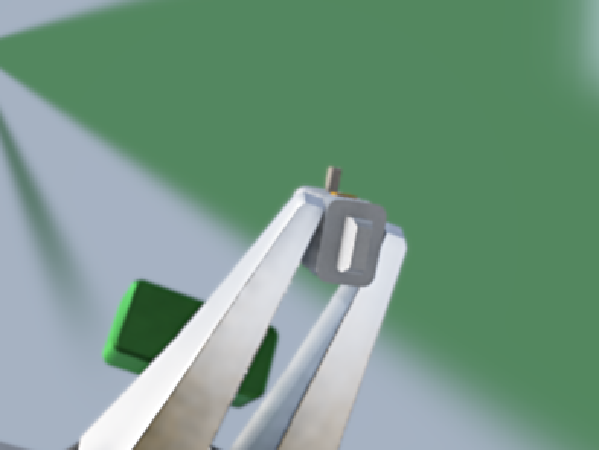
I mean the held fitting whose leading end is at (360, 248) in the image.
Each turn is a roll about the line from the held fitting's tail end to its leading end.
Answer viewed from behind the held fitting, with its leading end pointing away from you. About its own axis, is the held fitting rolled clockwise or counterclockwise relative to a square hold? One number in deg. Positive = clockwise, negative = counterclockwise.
11

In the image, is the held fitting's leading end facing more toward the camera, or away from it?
Toward
